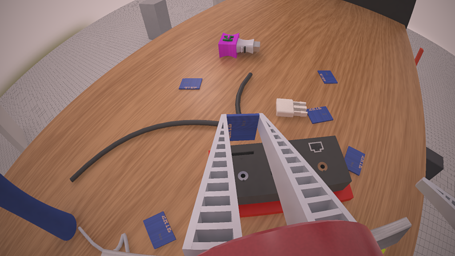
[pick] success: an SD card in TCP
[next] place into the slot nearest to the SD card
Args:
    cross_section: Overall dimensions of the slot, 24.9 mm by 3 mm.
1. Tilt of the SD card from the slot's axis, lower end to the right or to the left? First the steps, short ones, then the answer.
Lower end at (240,139)
30 mm back along its center line: (243,116)
If it were straight, that would be at (239,116)
The difference has a component of 3.1 px to the right
At about 1.37 px/mm, that's 3.1 / 1.37 = 2.3 mm
Its top leans asin(2.3 / 30) = 4° that way, so its lower end points to the left
Answer: Left
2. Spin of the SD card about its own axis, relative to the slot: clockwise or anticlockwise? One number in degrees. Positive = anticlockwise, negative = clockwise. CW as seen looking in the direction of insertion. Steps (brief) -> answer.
Across its lower end, its midline runs from (226,140) to (254,139)
Matched to the slot, that would run from (226,140) to (254,139)
So it's rolled about 0°
Answer: 0
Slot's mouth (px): (240,153)
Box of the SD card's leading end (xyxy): [226, 138, 254, 141]
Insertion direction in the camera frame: [0.06, 0.62, 0.79]
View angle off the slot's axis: 31°
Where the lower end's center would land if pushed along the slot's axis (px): (240,153)
